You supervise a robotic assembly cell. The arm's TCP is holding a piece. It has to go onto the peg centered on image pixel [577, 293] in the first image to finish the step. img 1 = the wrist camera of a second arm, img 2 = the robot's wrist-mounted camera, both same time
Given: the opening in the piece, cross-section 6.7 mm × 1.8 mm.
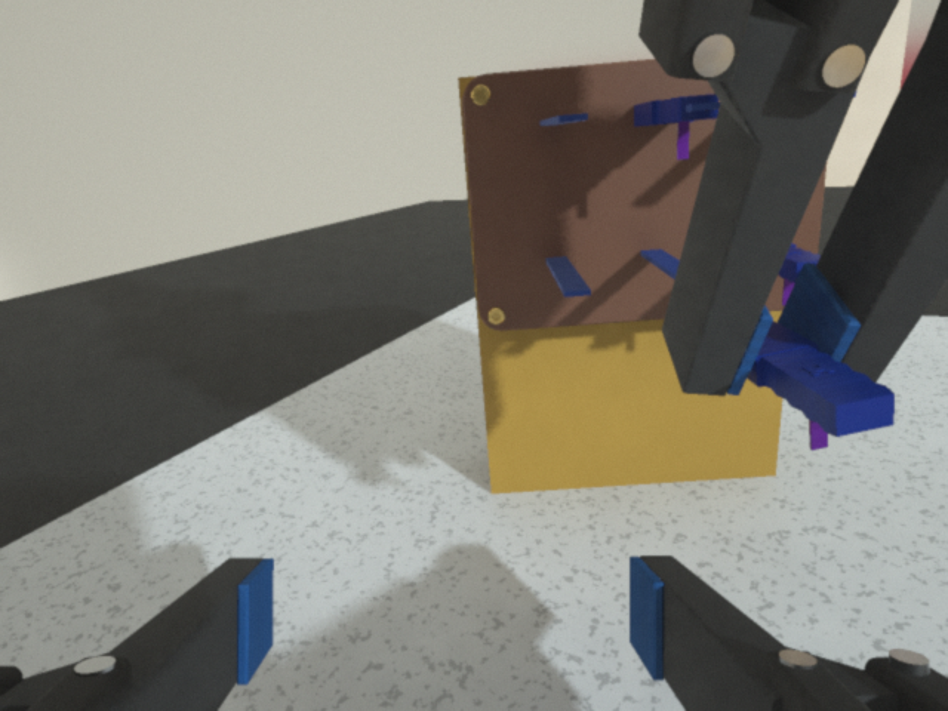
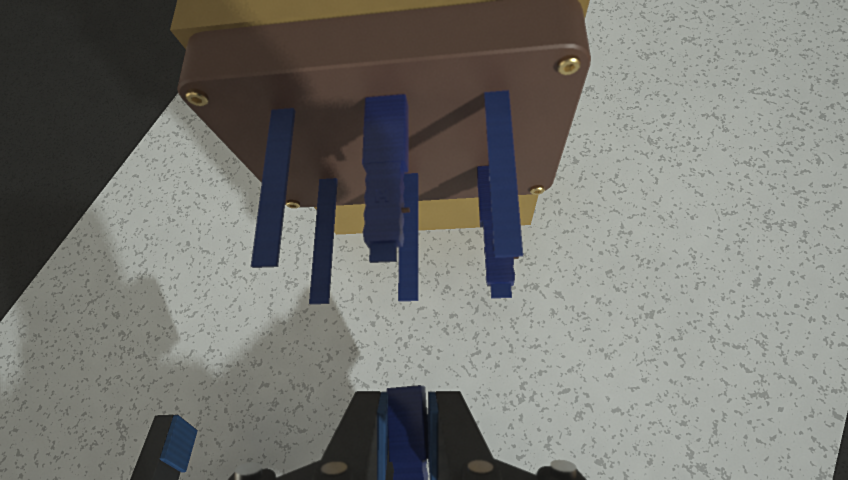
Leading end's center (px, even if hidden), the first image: (734, 332)
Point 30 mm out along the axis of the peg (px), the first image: (601, 330)
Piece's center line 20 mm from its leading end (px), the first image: (788, 366)
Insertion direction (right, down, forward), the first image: [0.01, -0.33, 0.94]
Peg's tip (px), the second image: (319, 303)
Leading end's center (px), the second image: (405, 386)
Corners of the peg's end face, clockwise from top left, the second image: (308, 303), (328, 302), (329, 303), (310, 304)
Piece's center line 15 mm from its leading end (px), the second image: (408, 441)
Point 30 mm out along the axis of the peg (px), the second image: (311, 404)
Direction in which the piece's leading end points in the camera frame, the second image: [-0.07, -0.93, 0.35]
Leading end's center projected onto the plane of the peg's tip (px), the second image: (406, 303)
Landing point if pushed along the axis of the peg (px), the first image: (693, 301)

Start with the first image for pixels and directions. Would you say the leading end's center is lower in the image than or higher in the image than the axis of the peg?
Lower

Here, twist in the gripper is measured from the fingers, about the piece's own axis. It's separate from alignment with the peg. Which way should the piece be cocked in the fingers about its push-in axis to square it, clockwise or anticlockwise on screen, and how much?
clockwise, 16°

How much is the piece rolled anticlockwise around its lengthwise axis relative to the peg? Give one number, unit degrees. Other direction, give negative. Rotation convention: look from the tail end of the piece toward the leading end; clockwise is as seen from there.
+7

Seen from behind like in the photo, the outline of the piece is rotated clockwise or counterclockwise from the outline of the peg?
counterclockwise

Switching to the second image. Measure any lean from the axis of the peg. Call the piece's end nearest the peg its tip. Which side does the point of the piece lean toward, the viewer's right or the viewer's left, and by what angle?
The viewer's left, 4°

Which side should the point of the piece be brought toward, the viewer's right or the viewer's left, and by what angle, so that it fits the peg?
The viewer's right, 4°
